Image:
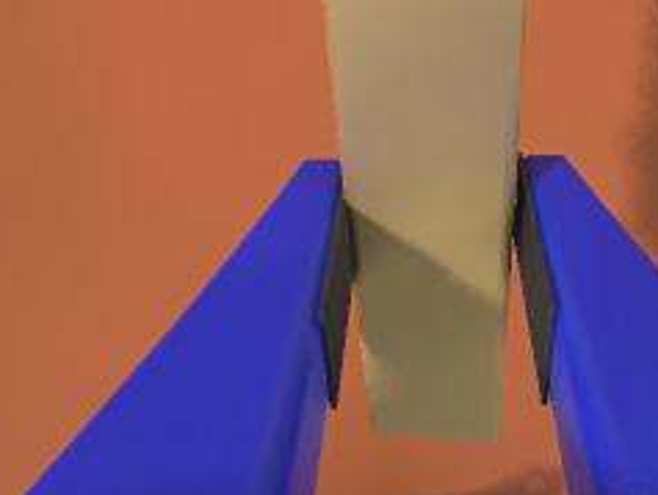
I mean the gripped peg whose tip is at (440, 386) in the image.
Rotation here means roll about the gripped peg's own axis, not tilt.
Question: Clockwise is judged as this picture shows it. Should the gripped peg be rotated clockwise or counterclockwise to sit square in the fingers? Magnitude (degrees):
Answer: Counterclockwise, 7°

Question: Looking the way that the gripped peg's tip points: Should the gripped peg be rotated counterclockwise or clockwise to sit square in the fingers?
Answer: Counterclockwise
